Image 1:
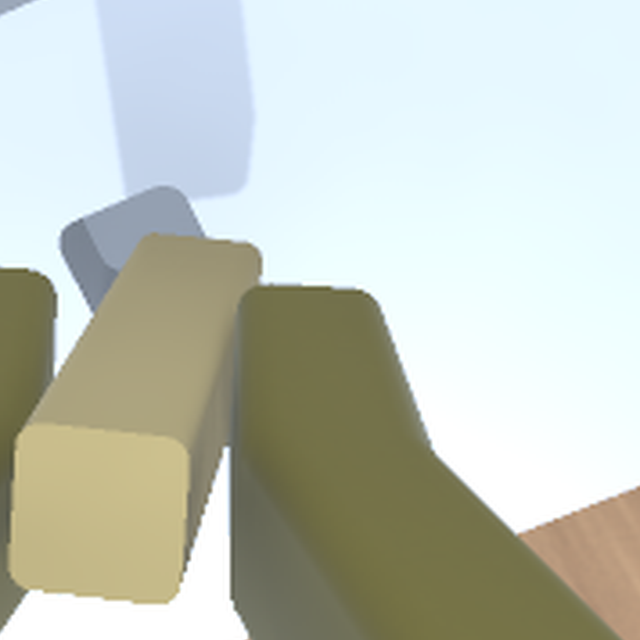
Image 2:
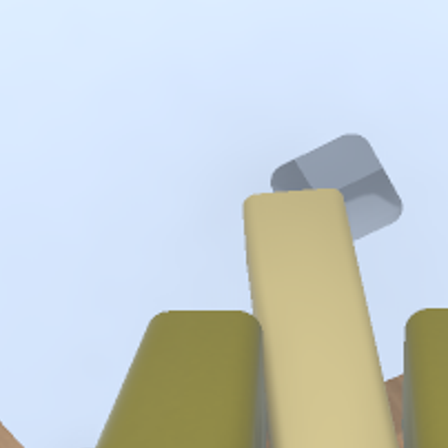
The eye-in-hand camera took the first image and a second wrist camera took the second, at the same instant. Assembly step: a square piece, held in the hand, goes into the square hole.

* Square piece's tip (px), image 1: (196, 299)
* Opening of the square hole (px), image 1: (142, 263)
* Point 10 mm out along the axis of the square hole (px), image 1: (141, 316)
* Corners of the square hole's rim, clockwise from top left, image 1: (49, 231), (176, 177), (234, 294), (109, 346)
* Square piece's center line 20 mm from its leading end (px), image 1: (162, 373)
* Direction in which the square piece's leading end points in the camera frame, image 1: [0.15, -0.10, 0.98]
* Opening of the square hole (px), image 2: (337, 195)
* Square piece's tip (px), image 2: (294, 231)
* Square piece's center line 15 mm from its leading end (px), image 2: (312, 336)
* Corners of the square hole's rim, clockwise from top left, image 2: (262, 174), (360, 126), (409, 215), (315, 258)
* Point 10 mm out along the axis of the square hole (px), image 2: (336, 244)
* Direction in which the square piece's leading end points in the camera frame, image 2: [-0.14, -0.74, 0.66]
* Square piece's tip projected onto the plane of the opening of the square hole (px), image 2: (296, 197)
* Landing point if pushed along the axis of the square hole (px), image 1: (194, 262)
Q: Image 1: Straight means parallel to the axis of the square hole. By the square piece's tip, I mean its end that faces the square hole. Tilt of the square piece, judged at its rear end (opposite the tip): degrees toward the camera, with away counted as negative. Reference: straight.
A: 10°
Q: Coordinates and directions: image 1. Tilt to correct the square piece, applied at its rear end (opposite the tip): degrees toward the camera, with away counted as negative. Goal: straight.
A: -10°
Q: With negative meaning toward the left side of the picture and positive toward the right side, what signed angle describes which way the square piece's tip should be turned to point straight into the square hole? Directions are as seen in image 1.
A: -7°
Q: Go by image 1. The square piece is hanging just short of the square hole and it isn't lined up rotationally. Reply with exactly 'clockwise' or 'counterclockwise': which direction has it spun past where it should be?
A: clockwise
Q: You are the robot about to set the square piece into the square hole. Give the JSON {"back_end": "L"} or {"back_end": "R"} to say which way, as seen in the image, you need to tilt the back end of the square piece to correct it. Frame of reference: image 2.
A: {"back_end": "L"}
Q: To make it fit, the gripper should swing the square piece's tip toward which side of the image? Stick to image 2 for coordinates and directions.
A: Right
